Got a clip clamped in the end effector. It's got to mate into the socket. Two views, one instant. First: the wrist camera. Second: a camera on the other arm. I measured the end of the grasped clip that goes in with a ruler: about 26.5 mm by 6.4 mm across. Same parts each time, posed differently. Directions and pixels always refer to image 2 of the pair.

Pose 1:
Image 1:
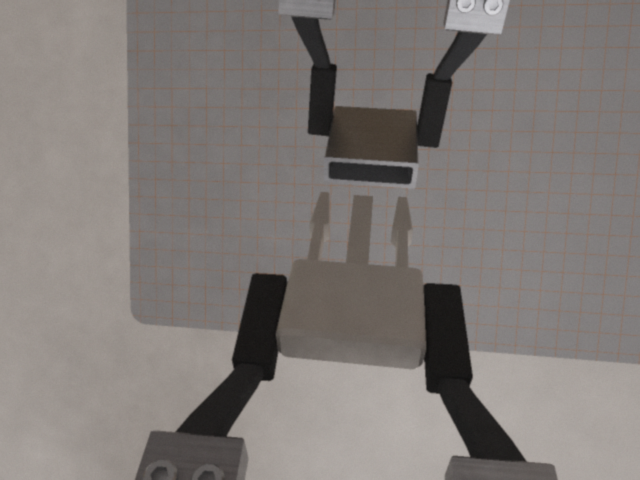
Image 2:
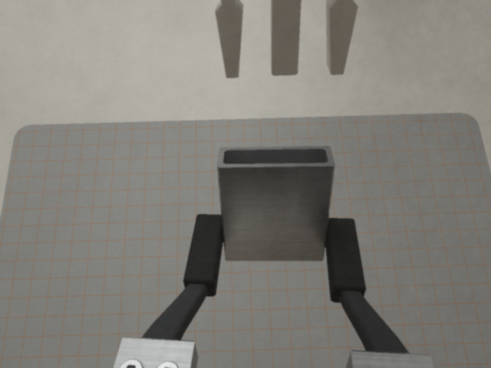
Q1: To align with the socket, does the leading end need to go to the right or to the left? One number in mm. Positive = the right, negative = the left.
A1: -2
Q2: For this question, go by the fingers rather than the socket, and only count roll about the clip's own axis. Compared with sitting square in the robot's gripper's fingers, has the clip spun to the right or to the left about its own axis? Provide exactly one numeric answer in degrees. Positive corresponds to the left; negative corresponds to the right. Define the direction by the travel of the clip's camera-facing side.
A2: 0
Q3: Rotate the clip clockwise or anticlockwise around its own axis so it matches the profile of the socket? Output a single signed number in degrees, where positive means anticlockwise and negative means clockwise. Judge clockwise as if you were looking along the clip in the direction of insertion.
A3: -1
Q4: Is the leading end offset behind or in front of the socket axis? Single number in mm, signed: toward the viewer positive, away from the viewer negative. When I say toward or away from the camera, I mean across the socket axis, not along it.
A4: 8
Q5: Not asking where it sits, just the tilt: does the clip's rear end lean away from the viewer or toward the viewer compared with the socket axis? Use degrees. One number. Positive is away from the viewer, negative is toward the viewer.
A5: -1
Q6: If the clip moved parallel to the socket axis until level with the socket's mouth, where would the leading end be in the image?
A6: (280, 172)
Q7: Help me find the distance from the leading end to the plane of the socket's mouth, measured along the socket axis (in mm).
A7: 26 mm

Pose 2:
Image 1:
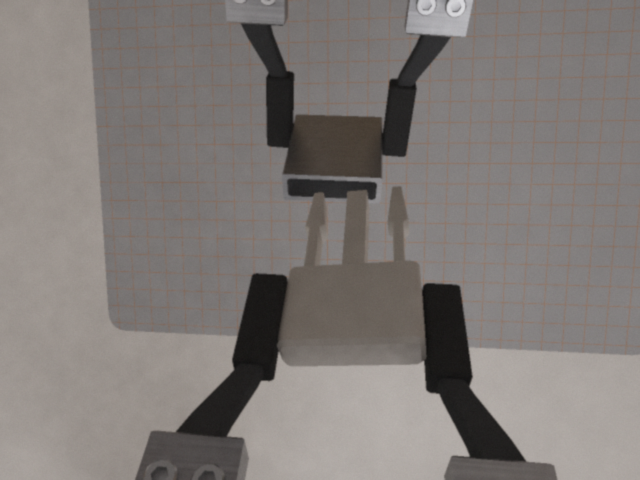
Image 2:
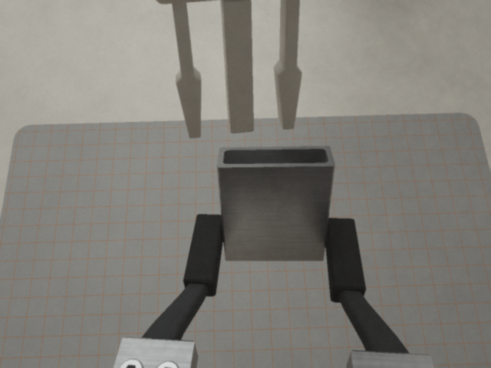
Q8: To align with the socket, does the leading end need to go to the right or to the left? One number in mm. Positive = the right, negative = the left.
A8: 8
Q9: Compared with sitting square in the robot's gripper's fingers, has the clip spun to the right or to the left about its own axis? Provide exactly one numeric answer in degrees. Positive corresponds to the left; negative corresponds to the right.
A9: -9
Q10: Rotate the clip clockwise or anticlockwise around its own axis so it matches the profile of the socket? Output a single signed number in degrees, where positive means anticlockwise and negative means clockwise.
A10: -9
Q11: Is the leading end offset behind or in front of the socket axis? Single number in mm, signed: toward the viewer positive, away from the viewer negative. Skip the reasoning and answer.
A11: 7
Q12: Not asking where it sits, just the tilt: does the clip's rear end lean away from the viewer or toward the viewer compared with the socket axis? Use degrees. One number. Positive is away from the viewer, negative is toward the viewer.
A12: 0
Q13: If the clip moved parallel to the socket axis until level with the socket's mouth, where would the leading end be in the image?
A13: (242, 172)
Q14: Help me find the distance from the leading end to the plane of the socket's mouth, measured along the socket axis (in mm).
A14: 13 mm
